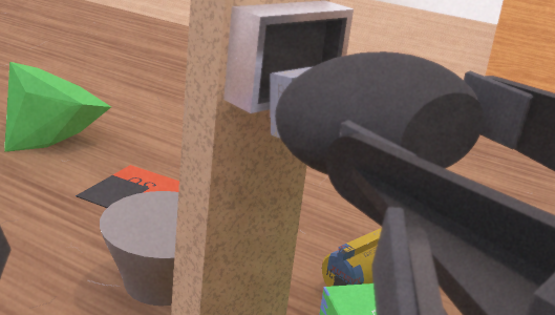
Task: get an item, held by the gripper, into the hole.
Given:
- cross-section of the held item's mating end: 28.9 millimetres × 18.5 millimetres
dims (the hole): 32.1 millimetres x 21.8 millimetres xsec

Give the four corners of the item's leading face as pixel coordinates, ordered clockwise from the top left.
[270, 73], [337, 63], [336, 117], [270, 132]
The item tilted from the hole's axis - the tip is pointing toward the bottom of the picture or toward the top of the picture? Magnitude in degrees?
Down, 7.1°
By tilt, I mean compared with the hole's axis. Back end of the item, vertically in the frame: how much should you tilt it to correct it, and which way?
7.1°, down
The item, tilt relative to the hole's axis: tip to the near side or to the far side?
Far side
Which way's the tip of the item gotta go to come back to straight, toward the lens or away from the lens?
Toward
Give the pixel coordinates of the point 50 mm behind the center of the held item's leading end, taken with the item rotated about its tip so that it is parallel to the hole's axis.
[442, 158]
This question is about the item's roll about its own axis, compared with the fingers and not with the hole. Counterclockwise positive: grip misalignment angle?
-4.6°
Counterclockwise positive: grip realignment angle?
+4.6°
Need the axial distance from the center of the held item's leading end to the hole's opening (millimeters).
3.1 mm
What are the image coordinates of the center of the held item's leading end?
[305, 96]
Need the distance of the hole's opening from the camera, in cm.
19.5 cm
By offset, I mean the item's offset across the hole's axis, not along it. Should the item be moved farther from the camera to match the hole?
No
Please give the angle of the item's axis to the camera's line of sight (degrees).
43.7°
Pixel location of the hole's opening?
[304, 59]
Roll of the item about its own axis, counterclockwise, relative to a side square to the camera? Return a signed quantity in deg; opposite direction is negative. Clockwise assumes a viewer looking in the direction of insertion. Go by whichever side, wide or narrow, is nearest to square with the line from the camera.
18.9
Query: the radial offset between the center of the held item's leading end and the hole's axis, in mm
11.0 mm
